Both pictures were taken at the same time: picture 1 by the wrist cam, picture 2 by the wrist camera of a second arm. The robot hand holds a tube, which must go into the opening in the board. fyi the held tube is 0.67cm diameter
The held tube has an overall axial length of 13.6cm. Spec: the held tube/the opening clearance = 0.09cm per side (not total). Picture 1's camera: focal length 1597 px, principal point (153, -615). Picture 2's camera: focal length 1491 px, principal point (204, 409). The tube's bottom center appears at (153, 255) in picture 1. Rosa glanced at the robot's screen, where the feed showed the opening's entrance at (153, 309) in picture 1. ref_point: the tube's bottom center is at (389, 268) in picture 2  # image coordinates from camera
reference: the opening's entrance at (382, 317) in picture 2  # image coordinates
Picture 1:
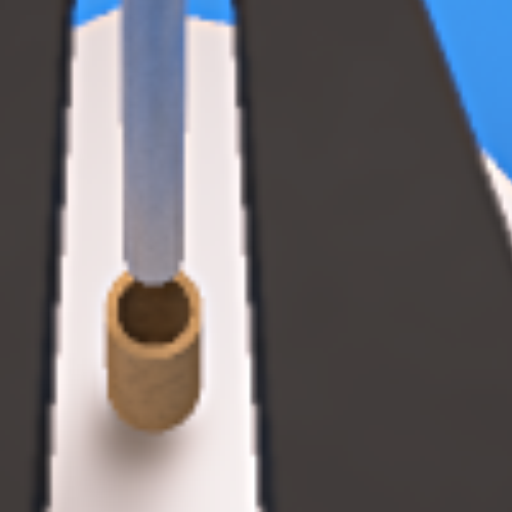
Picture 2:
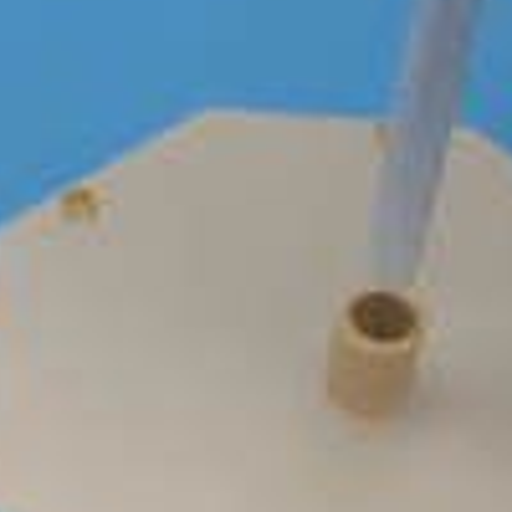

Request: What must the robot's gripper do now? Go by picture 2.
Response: It's lined up and straight, so push it straight in.
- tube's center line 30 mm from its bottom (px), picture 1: (153, 70)
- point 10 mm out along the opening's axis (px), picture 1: (153, 254)
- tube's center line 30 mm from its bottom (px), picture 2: (433, 69)
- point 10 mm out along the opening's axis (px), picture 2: (394, 261)
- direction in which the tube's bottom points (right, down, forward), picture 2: [-0.05, 0.61, 0.79]
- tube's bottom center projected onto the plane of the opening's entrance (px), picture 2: (378, 317)
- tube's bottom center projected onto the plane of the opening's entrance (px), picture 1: (153, 304)
